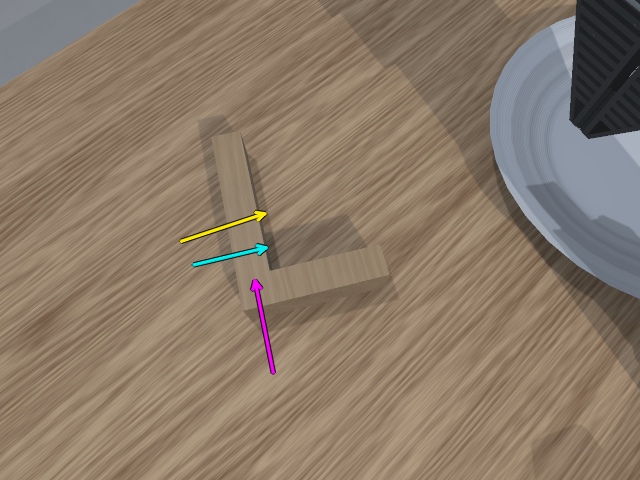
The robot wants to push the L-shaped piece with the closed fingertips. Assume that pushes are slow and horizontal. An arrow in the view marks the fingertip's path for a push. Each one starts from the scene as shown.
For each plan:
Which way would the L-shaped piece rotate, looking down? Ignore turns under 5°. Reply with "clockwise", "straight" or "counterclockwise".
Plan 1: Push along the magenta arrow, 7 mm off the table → clockwise
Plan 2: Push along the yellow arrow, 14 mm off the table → clockwise
